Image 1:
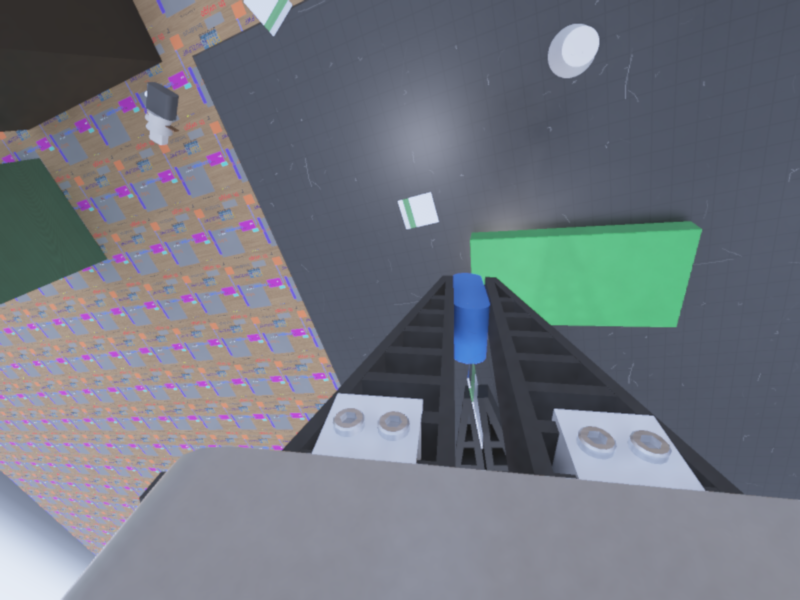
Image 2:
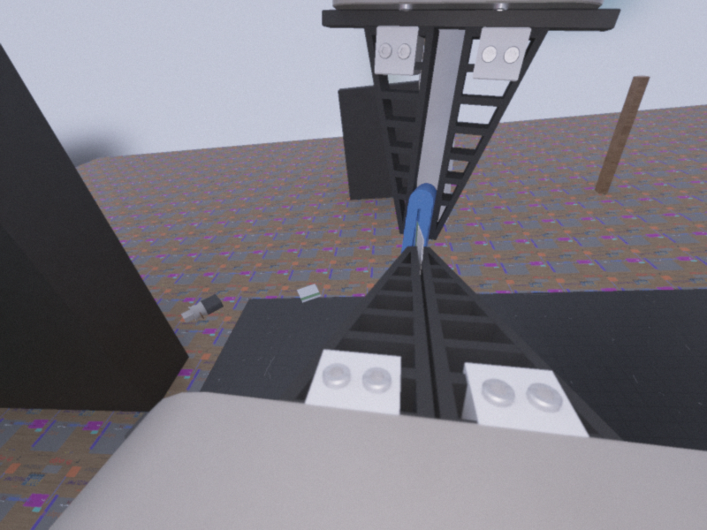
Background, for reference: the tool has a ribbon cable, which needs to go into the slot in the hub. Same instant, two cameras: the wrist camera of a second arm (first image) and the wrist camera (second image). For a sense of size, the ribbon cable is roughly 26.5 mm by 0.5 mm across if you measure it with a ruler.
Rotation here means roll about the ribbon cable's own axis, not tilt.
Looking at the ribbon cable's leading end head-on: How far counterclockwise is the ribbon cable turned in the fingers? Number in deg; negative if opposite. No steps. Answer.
0
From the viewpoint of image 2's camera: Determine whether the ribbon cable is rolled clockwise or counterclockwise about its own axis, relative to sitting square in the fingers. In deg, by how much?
0°
